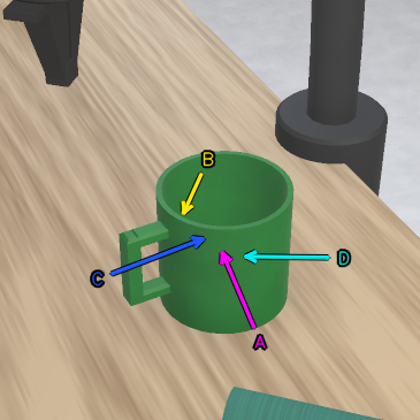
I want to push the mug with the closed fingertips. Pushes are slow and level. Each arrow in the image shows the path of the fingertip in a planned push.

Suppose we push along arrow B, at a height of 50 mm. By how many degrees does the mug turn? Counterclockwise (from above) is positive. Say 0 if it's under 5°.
26
